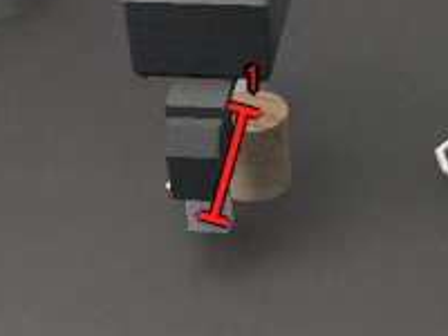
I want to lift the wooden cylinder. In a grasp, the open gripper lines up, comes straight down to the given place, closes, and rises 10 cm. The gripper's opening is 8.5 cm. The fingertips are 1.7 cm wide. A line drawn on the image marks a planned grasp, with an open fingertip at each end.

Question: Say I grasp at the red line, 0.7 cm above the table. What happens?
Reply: It's held firmly, and lifts cleanly.
